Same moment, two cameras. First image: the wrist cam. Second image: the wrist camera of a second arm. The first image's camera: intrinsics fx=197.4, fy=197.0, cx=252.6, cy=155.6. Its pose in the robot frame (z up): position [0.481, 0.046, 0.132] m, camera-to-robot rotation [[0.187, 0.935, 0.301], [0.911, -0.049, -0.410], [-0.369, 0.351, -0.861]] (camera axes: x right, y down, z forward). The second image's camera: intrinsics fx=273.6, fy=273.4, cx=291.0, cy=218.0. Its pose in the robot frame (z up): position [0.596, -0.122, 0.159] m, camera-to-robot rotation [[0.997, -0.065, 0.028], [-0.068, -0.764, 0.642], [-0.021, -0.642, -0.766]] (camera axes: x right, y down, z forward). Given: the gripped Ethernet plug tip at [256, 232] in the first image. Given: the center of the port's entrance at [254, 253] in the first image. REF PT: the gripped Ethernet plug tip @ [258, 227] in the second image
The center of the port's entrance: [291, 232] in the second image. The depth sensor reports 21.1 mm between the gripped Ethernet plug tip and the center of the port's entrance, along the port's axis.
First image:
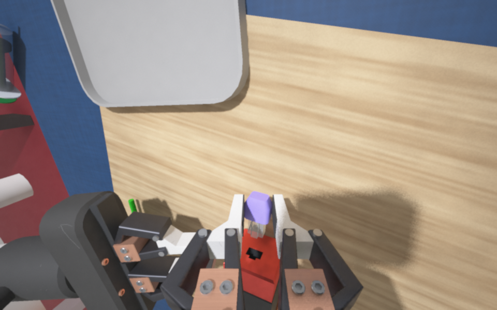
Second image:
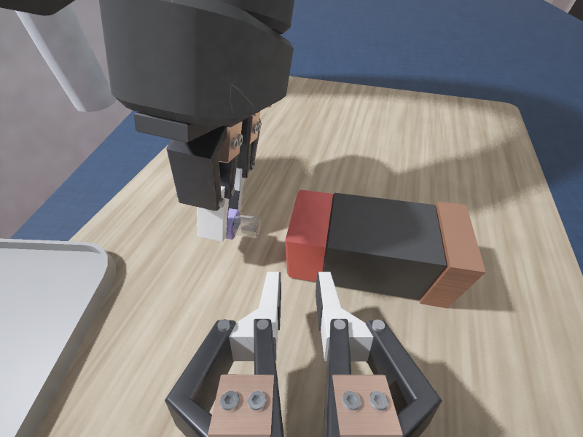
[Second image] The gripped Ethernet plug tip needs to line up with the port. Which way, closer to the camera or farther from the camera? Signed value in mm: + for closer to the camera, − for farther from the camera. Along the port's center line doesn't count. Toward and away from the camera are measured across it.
+0.2
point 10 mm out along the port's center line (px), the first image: [255, 243]
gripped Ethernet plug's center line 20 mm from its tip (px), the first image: [258, 211]
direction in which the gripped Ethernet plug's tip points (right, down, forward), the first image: [-0.06, 0.92, 0.40]
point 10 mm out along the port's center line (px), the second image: [275, 230]
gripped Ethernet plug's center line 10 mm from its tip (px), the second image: [243, 225]
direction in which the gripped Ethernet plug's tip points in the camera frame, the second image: [0.98, 0.14, -0.14]
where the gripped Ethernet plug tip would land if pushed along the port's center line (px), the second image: [291, 232]
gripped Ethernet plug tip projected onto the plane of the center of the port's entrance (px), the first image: [254, 253]
